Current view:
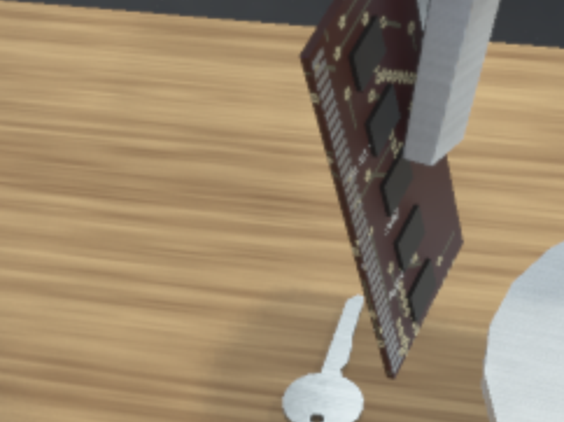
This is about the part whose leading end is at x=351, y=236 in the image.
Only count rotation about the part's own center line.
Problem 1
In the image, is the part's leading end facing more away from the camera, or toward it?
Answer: toward
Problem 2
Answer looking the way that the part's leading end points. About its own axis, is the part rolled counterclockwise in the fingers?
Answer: no
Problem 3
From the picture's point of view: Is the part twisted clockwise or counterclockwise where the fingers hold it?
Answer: counterclockwise
